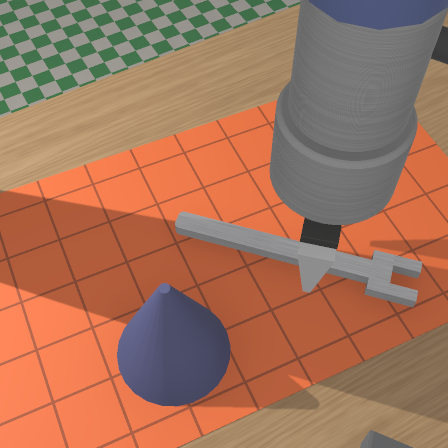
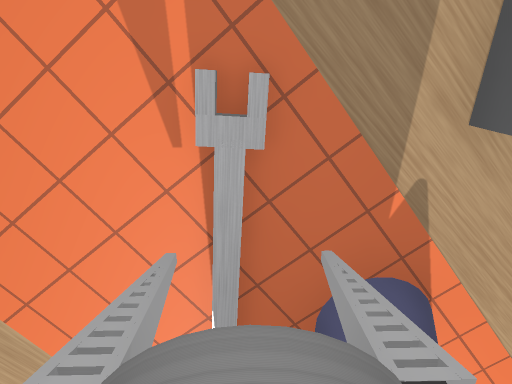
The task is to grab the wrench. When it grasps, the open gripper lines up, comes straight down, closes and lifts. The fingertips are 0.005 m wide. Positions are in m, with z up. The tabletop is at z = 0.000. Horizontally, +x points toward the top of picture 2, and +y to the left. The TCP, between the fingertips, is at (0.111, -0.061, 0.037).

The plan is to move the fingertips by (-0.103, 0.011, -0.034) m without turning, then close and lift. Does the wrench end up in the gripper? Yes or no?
No

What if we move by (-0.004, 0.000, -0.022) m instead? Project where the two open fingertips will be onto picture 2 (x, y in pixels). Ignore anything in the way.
(186, 239) and (311, 238)

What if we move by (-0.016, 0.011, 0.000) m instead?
(154, 289) and (294, 287)
